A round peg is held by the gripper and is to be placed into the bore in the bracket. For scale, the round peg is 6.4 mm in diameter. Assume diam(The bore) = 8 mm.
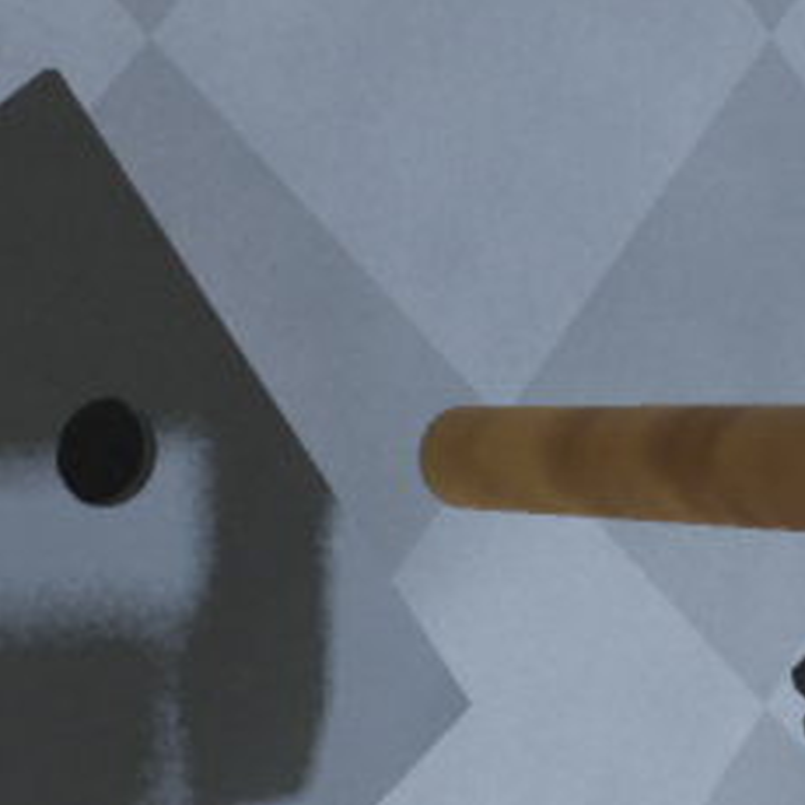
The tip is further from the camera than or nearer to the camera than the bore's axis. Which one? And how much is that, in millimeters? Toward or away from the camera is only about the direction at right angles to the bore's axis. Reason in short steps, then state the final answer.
Tip at [458, 457], bore at [107, 452]
Gap along the axis ≈ 37.4 mm
Pushed straight in, it lands at [128, 384]
Its miss has a component of 3.4 px further from the camera
Scale that way ≈ 12.53 px/mm
Offset = 3.4 / 12.53 = 0.3 mm
Answer: Further, 0.3 mm
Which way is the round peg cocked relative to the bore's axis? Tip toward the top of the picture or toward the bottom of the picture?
Down
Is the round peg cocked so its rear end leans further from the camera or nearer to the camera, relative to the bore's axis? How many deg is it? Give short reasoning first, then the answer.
If it were straight, the round peg would be seen about 39° from end-on
It's seen about 28° from end-on
Its rear end leans 39 - 28 = 11° nearer to the camera, so its tip points further from the camera
Answer: Nearer, 11 degrees
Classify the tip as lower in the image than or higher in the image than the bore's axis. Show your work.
Tip at [458, 457], bore at [107, 452]
Gap along the axis ≈ 37.4 mm
Pushed straight in, it lands at [128, 384]
Its miss has a component of 71.5 px toward the top of the picture
Scale that way ≈ 14.04 px/mm
Offset = 71.5 / 14.04 = 5.1 mm
Answer: Higher
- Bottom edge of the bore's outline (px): [94, 507]
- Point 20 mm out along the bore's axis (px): [270, 494]
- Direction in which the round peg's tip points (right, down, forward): [-0.62, -0.05, 0.78]
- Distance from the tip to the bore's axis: 5.1 mm
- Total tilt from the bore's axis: 13 degrees
